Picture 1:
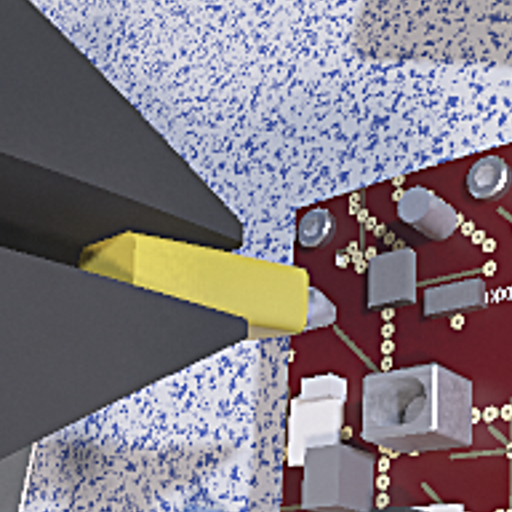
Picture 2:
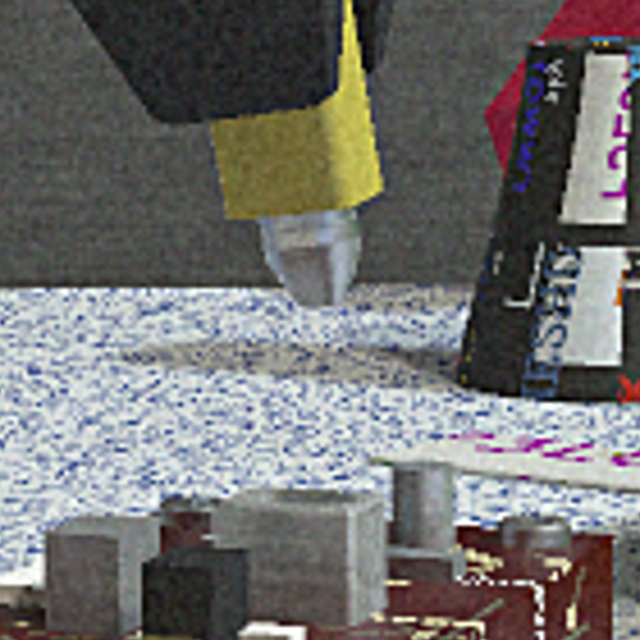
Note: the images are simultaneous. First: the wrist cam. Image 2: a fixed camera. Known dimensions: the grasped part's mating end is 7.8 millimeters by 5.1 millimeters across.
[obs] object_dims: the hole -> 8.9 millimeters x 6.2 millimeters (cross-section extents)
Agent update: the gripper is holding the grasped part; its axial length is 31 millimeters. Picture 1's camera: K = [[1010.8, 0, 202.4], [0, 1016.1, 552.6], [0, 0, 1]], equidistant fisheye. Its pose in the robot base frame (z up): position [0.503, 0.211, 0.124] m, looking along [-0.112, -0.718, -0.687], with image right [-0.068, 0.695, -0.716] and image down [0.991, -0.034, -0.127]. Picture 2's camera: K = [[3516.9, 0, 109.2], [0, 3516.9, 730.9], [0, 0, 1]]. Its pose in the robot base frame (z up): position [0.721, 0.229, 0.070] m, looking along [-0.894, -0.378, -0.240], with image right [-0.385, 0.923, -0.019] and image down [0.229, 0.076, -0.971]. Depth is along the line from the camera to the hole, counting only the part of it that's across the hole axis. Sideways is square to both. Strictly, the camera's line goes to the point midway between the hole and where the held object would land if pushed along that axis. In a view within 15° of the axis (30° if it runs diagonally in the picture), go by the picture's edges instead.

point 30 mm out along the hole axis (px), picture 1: (233, 335)
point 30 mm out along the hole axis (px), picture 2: (298, 105)

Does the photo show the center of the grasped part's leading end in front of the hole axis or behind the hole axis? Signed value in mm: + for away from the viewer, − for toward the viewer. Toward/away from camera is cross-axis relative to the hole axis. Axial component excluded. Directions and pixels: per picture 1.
4.0

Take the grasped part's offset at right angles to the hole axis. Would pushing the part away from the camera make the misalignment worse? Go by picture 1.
Yes

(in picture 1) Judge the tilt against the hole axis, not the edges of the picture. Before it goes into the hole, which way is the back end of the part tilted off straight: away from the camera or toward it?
The back end is tilted 3° away from the camera.
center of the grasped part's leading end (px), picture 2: (322, 304)

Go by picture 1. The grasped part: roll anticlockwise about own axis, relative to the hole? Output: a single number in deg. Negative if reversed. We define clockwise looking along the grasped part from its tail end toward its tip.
-7
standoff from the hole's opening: 14.1 mm

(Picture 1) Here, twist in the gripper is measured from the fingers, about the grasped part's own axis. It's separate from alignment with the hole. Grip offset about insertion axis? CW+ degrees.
+6°

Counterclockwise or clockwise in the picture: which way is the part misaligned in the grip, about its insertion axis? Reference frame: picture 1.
clockwise
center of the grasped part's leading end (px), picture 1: (325, 315)
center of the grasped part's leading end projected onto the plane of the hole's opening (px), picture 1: (394, 347)

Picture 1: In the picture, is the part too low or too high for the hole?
It's too high in the picture.

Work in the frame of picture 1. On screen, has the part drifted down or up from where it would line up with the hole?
Up
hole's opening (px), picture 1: (397, 401)
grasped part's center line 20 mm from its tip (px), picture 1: (189, 289)
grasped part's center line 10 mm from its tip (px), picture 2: (300, 179)
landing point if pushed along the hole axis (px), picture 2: (323, 481)

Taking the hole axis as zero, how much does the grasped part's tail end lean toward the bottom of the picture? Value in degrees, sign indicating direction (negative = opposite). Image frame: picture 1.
10

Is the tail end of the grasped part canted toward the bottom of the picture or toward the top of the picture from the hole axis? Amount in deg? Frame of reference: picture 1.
10 deg down
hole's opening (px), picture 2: (300, 497)
